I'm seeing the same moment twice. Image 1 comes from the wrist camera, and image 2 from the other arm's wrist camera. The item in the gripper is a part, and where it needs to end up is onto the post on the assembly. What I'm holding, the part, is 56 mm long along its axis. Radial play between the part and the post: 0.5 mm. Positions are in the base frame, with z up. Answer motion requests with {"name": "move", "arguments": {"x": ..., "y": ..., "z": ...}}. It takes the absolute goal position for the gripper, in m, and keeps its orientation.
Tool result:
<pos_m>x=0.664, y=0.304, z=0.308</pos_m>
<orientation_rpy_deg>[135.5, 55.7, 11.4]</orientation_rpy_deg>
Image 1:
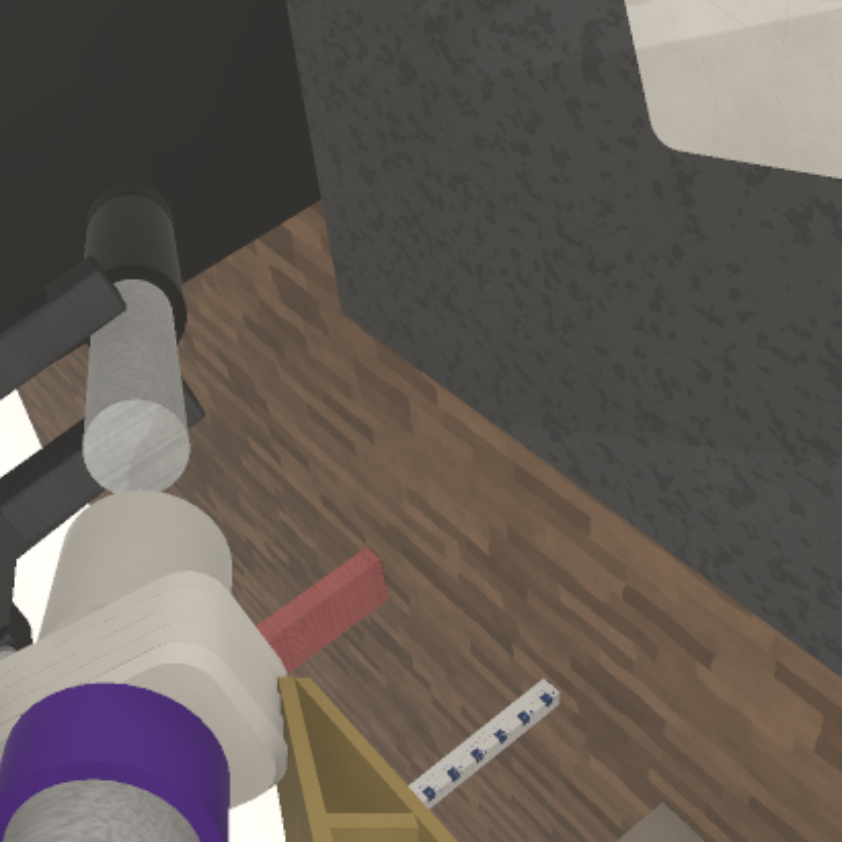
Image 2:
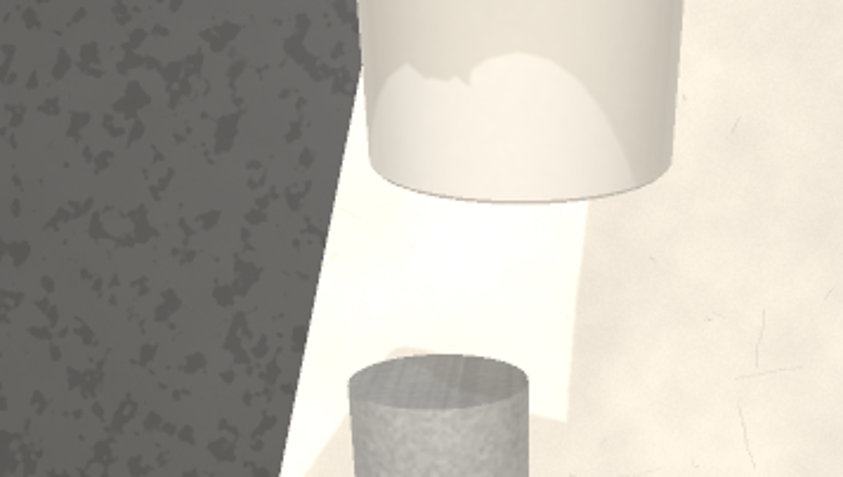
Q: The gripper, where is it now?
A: x=0.664, y=0.304, z=0.308
